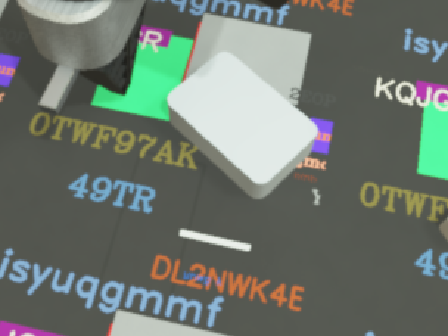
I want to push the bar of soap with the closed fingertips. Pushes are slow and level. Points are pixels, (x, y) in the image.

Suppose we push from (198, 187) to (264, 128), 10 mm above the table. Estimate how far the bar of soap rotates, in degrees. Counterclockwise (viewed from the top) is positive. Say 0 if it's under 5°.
39
